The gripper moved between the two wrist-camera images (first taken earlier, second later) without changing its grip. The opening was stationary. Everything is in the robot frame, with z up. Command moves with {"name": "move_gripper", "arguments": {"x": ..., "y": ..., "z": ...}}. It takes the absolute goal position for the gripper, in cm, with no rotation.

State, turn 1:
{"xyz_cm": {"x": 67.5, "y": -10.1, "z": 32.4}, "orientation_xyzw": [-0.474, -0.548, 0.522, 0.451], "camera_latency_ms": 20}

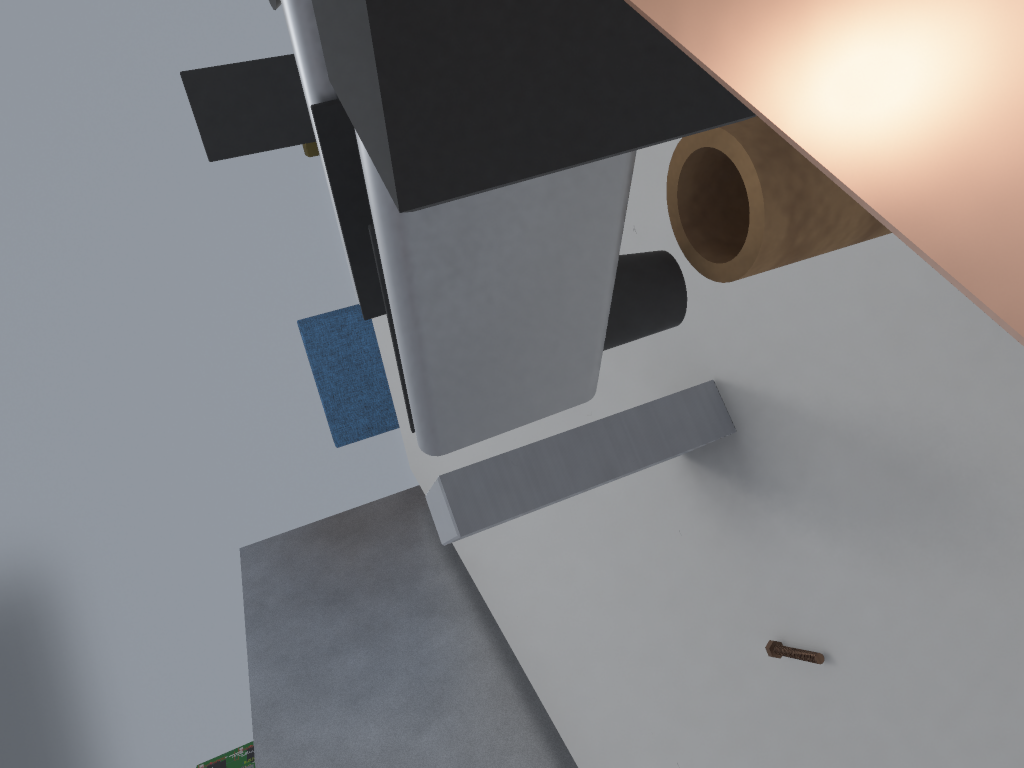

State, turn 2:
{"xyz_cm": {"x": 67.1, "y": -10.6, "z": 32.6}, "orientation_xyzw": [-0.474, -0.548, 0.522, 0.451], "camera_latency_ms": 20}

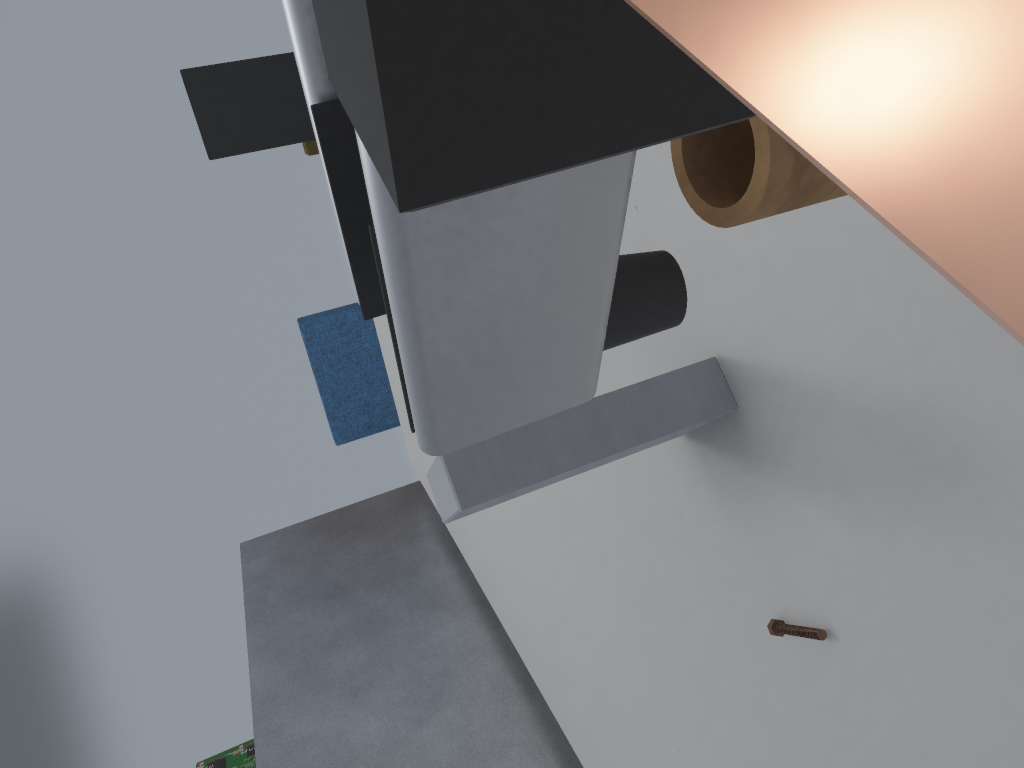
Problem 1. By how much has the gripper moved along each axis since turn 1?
{"x": -0.4, "y": -0.5, "z": 0.2}
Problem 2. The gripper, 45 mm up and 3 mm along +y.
{"name": "move_gripper", "arguments": {"x": 67.1, "y": -10.3, "z": 37.1}}
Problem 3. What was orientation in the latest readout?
[-0.474, -0.548, 0.522, 0.451]
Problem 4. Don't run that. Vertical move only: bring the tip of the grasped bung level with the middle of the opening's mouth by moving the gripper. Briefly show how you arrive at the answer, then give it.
Now at {"x": 67.1, "y": -10.6, "z": 32.6}
Move by {"x": 0.0, "y": 0.0, "z": -0.3}
x: 67.1 + 0.0 = 67.1
y: -10.6 + 0.0 = -10.6
z: 32.6 - 0.3 = 32.3
=> {"name": "move_gripper", "arguments": {"x": 67.1, "y": -10.6, "z": 32.3}}
